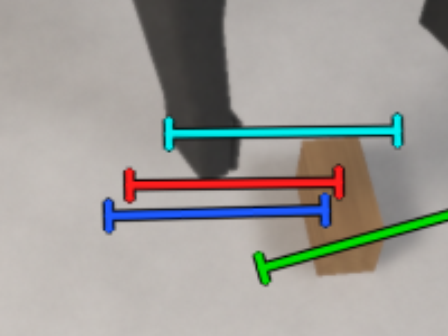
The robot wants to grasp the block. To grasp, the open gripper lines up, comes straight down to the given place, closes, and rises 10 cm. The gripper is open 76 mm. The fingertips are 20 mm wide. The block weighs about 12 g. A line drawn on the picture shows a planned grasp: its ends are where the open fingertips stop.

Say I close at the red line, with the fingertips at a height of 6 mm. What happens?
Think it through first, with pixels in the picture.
Open fingertips: (129, 185) and (338, 182)
Way in: a finger hits the block at (343, 137).
Answer: A finger hits the block on the way in.
